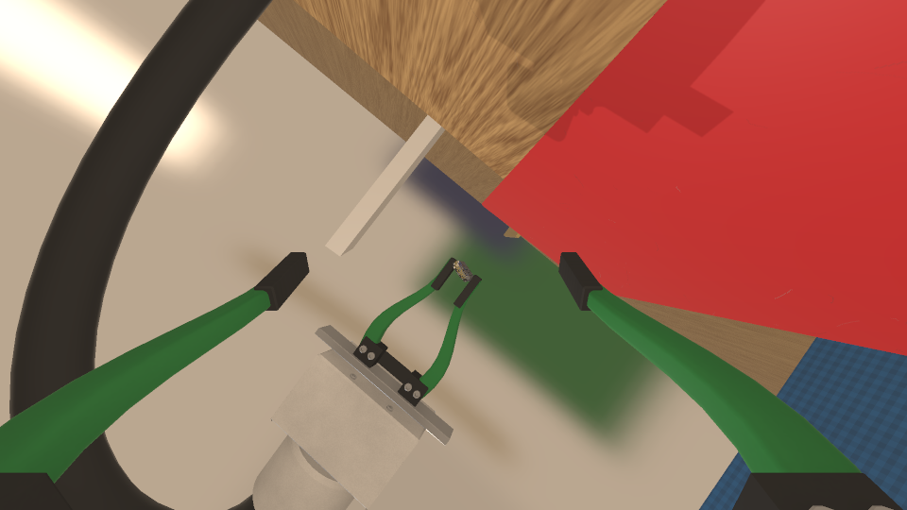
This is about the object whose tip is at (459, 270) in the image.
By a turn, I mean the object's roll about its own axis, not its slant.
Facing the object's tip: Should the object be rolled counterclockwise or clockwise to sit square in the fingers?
counterclockwise

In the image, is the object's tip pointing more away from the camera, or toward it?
toward

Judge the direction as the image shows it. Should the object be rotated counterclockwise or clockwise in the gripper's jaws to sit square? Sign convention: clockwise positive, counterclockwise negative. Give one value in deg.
-20.0

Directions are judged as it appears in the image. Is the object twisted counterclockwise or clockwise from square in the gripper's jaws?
clockwise

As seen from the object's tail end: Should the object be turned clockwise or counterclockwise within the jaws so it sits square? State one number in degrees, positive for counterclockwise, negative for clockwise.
-20.0
